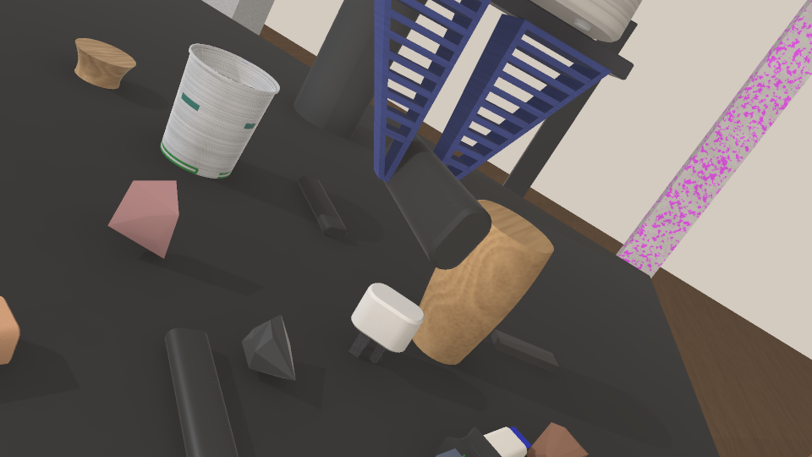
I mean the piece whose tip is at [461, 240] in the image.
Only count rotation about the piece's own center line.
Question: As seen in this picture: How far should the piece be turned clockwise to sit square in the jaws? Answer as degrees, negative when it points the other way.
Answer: -15
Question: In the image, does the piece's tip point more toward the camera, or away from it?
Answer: Toward
